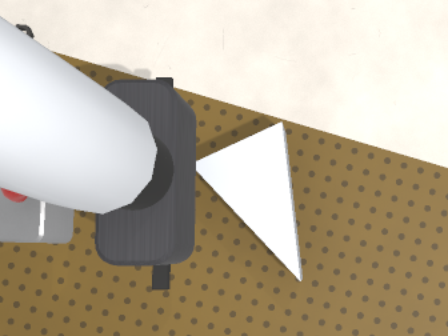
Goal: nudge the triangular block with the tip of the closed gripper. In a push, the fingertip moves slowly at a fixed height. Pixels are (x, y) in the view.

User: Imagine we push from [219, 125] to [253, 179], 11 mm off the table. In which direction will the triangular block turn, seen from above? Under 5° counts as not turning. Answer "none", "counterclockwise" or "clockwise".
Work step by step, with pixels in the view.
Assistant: In the view, it goes mostly down.
The center of mass is at [260, 191].
The push's line passes through the center of mass.
Pushing down, through the center of mass, slides it with almost no turn.
Answer: none
